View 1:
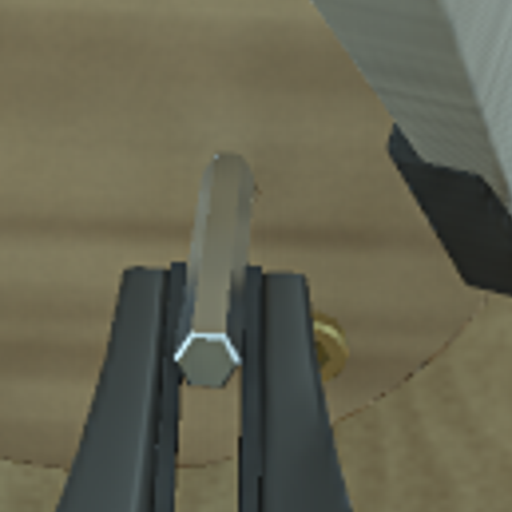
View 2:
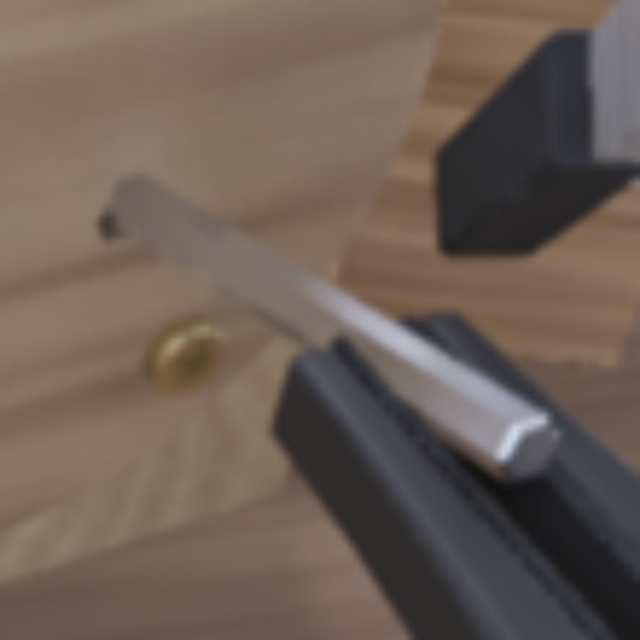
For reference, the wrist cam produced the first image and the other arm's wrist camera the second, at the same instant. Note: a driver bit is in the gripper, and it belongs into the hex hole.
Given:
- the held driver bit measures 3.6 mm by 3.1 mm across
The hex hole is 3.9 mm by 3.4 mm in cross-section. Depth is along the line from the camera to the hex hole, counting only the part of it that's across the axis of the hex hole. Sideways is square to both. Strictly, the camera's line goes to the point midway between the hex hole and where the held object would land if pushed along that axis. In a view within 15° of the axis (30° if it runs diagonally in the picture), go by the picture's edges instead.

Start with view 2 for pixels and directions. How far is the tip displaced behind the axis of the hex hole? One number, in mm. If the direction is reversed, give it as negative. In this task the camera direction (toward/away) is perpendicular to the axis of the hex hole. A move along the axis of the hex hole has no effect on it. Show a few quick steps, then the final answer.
View 2: tip at [129, 199], hex hole at [123, 216]
View 1: tip at [228, 174], hex hole at [230, 191]
Let g be the gap along the axis, d the offset away from view 2's camera, and s the offset to the right in view 2
s ≈ 1.0 mm
In view 2 it looks -0.5 mm out along the axis: 0.75 g + 0.66 d = -0.5
In view 1 it looks -0.2 mm across the axis (right is positive): 0.64 d + 0.76 s = -0.2
Solving: g = 0.7 mm, d = -1.5 mm
Final answer: -1.5

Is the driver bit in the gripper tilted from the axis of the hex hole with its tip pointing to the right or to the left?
left

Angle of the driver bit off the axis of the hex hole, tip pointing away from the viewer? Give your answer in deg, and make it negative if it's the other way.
12
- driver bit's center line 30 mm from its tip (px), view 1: [211, 318]
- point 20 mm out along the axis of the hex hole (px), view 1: [225, 355]
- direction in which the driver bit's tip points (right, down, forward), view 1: [0.01, -0.32, 0.95]
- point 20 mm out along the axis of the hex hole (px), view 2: [308, 411]
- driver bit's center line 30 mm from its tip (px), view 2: [438, 393]
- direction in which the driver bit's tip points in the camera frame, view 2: [-0.42, -0.44, 0.79]
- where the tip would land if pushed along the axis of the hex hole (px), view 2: [124, 195]
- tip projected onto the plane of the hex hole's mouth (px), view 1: [228, 170]
